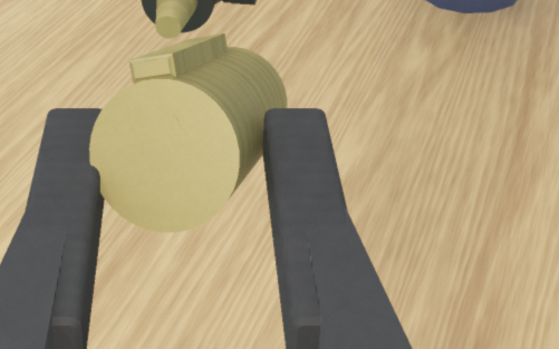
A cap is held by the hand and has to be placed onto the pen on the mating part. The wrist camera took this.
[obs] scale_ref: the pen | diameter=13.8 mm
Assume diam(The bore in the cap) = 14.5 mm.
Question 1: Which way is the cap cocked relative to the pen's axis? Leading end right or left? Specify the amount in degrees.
Right, 11 deg
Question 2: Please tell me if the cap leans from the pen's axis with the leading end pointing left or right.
Right
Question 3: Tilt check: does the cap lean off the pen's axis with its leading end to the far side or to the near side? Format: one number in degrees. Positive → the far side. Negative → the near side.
24
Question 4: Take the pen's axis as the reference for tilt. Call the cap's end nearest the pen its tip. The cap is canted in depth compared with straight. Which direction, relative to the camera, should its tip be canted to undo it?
Toward the camera
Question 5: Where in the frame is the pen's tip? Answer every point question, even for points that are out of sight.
x=168, y=27
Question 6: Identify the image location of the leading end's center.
x=231, y=102
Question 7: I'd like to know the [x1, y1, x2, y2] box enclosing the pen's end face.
[155, 16, 180, 38]
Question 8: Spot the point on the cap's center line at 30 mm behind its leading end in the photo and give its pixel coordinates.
x=181, y=141
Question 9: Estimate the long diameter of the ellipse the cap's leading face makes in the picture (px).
113 px
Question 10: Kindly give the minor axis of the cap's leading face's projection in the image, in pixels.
109 px
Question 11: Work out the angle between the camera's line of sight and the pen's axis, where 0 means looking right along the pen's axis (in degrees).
32 deg
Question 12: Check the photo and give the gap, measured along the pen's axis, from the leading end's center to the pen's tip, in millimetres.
17 mm
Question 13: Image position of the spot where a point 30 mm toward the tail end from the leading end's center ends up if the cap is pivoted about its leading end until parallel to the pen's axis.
x=203, y=248
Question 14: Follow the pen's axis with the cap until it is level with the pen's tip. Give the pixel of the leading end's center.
x=242, y=43
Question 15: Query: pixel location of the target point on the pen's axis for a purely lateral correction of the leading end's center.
x=148, y=85
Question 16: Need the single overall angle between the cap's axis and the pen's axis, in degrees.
26 deg
